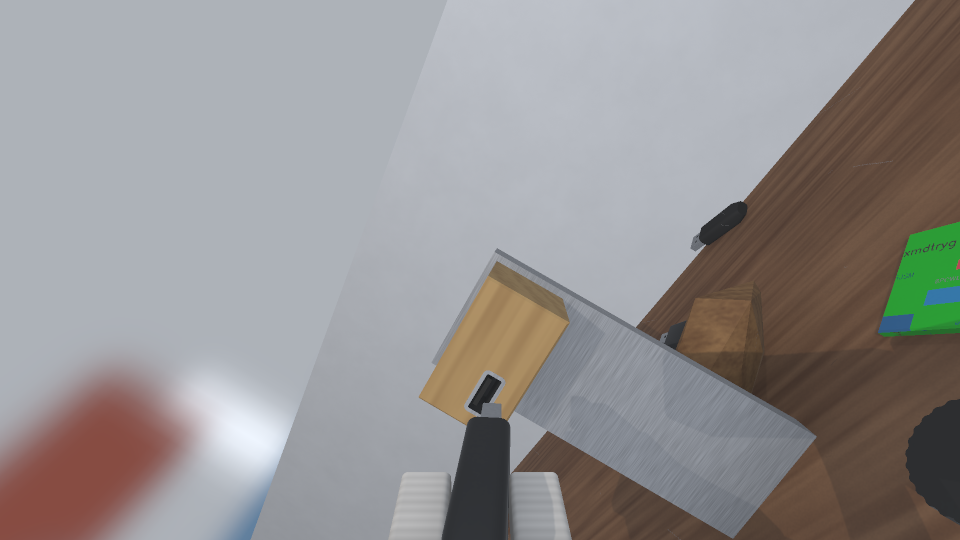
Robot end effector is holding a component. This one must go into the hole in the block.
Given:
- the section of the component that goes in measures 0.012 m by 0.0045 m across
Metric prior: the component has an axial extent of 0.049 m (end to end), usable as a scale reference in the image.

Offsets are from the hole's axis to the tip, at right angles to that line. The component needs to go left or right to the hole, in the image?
Left
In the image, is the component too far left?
No
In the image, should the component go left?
Yes
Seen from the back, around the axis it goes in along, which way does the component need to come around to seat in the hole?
Clockwise
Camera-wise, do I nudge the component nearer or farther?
farther
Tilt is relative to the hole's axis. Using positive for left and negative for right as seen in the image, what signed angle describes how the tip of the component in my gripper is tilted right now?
2°
